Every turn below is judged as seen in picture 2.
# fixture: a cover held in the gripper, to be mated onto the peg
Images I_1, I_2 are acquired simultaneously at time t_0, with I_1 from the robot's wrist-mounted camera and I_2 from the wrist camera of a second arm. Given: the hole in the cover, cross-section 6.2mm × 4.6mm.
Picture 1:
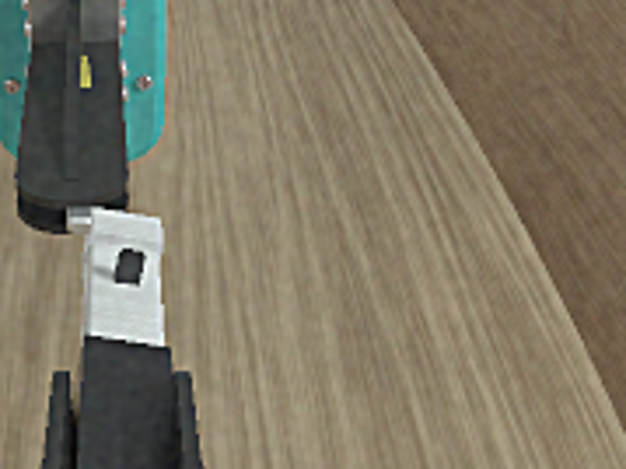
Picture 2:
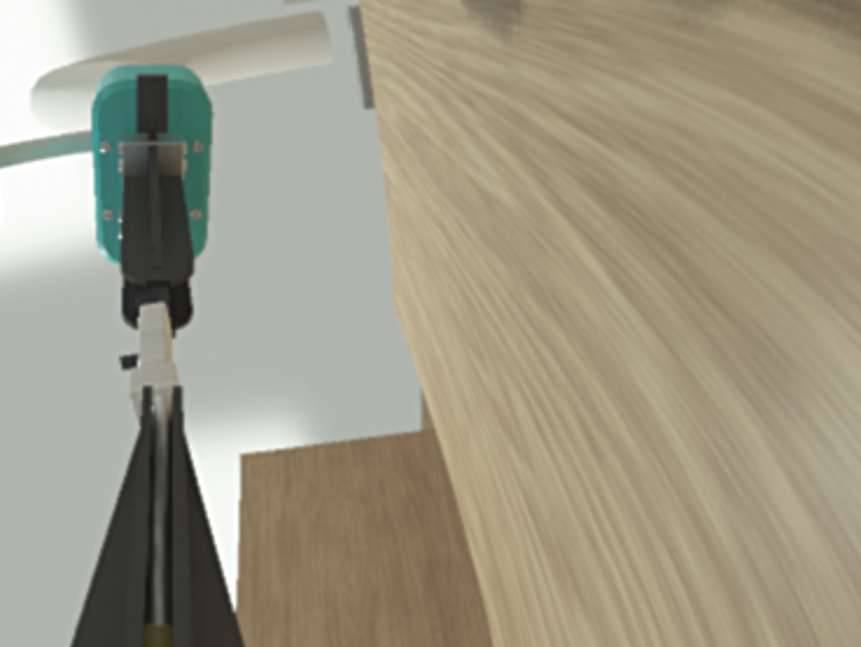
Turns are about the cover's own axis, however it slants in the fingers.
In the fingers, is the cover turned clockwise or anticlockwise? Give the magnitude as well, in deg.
anticlockwise, 11 degrees
